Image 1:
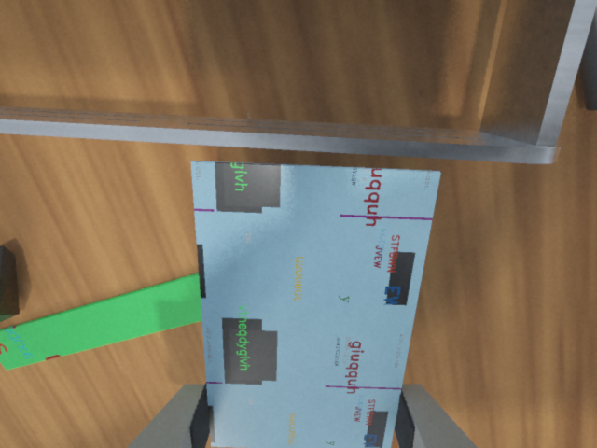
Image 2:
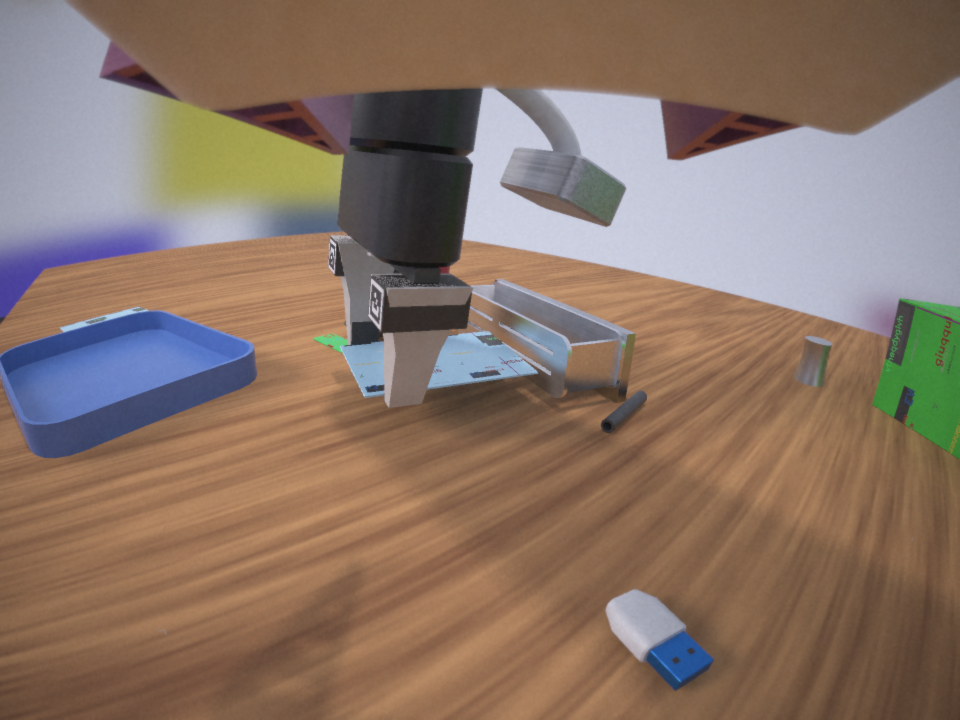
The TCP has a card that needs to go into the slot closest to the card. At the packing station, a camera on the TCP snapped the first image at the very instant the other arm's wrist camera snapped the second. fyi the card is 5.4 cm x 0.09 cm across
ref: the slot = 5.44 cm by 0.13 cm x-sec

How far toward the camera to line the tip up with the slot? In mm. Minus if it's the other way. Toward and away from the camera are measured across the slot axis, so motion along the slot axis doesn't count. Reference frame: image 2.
0.6
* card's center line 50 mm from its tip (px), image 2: [422, 361]
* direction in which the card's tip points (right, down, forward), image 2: [0.90, -0.10, 0.43]
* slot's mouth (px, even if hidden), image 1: [326, 137]
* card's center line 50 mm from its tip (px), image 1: [306, 352]
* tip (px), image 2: [511, 350]
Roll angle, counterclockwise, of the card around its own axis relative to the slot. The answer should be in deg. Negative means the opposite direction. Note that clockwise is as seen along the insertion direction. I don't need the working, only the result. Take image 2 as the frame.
-6
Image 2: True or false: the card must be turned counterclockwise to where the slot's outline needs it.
True
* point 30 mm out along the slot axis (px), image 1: [318, 261]
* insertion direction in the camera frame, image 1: [0.04, -0.94, -0.35]
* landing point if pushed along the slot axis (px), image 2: [520, 349]
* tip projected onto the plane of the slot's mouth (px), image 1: [317, 138]
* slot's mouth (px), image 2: [522, 355]
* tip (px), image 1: [316, 165]
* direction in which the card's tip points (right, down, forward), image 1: [0.04, -0.94, -0.35]
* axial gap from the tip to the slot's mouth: 5.8 mm
